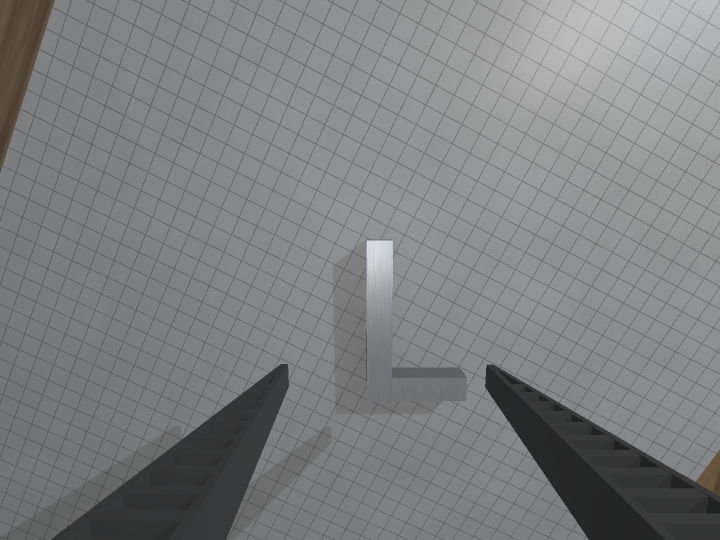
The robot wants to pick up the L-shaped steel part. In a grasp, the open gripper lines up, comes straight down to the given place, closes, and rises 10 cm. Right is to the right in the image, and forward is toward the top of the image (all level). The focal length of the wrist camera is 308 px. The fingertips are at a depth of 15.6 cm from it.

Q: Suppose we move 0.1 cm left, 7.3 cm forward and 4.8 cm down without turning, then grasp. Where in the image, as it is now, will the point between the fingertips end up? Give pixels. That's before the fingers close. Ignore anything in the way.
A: (380, 229)

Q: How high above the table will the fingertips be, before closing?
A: 1.1 cm

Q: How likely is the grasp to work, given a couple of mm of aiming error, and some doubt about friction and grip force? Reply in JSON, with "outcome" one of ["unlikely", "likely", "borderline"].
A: {"outcome": "borderline"}

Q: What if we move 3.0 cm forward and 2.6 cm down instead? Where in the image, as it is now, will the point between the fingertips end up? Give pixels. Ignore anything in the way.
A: (384, 305)

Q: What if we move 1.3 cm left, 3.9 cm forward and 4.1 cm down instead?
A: (361, 285)
